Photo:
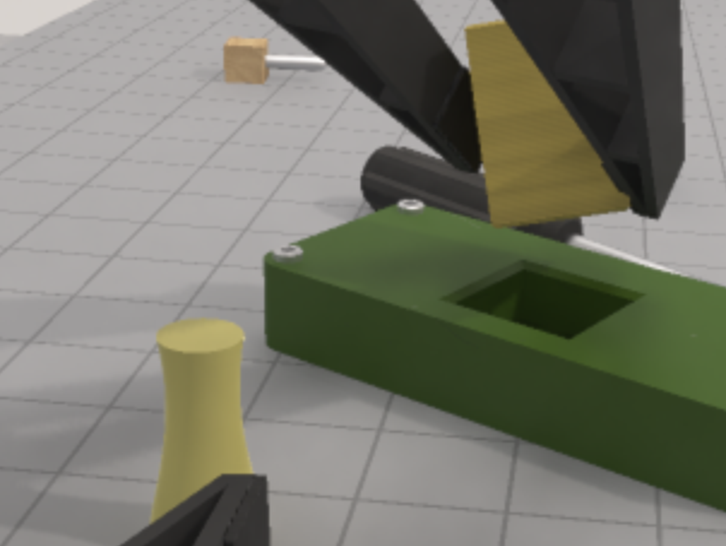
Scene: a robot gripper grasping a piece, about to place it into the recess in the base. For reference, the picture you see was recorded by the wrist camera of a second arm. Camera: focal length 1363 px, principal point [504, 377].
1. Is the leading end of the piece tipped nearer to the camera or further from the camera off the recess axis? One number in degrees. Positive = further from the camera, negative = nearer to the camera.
-17
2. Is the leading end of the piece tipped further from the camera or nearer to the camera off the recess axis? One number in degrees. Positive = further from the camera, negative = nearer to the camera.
-17
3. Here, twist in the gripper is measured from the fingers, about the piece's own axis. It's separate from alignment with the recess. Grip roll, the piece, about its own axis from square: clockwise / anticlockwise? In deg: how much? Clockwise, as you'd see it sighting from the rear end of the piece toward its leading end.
Anticlockwise, 27°
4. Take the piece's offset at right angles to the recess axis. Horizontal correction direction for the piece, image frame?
left
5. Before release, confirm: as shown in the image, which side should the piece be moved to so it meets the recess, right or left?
Left
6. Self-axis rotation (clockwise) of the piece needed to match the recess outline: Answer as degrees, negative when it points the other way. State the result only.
+28
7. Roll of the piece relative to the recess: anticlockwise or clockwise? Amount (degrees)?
Anticlockwise, 28°
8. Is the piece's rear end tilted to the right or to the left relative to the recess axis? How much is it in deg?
Left, 12°
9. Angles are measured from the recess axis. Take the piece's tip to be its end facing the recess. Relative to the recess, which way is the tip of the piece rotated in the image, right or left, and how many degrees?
Right, 12 degrees
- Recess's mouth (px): [544, 296]
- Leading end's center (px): [565, 217]
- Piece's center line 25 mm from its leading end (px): [548, 91]
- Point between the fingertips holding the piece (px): [566, 164]
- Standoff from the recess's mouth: 15.5 mm
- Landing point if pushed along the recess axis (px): [559, 289]
